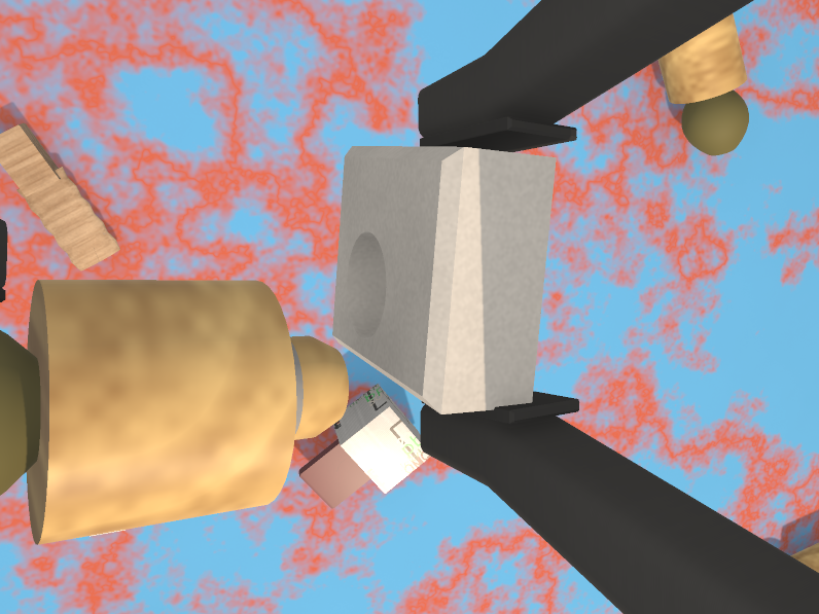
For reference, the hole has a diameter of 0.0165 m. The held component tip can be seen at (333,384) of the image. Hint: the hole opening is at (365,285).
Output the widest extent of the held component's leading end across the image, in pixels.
74 px

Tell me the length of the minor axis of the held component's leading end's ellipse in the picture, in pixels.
30 px

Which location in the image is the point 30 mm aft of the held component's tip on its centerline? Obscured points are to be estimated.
(105,403)

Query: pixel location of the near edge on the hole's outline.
(386,281)

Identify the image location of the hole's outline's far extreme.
(346,288)

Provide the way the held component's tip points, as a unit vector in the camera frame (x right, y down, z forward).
[0.81, 0.02, 0.58]

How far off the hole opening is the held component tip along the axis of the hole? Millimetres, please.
6 mm

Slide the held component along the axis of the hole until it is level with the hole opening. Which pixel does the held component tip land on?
(370,382)

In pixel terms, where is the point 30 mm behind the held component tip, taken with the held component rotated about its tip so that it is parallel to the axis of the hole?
(103,398)

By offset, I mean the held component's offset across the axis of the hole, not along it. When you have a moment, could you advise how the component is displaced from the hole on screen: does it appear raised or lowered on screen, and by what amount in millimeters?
Lowered, 15 mm

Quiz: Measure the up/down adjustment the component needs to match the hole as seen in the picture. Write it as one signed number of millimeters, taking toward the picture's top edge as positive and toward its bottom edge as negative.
+15 mm

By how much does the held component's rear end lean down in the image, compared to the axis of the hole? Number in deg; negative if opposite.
1

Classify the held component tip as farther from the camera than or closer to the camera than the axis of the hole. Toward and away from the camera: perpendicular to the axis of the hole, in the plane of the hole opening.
closer

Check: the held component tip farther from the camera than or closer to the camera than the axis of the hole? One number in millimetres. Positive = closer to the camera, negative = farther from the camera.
2

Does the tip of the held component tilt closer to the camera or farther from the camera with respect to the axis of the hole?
farther

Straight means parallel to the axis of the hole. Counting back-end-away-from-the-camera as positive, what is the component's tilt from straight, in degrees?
-5 degrees
